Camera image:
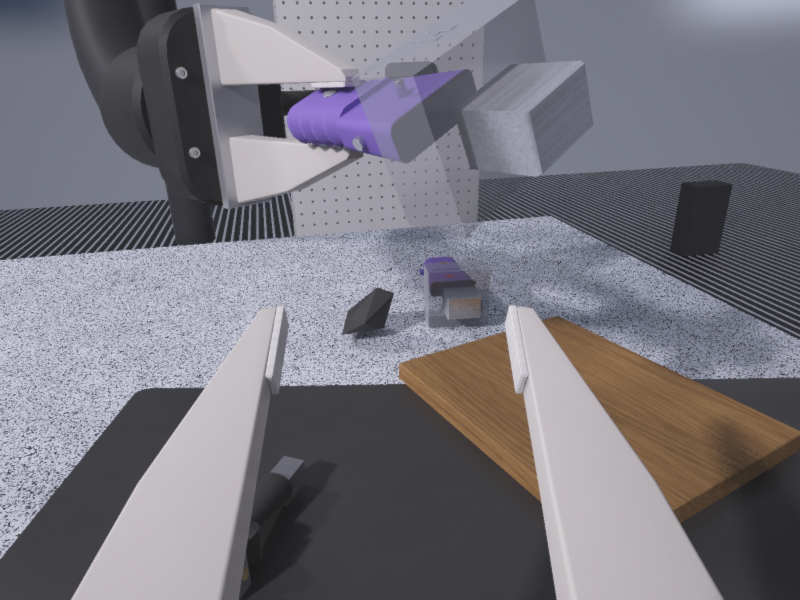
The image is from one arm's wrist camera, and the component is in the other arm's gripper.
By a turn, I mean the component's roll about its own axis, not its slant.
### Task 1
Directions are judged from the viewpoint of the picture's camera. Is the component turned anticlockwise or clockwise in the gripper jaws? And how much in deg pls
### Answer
anticlockwise, 24 degrees
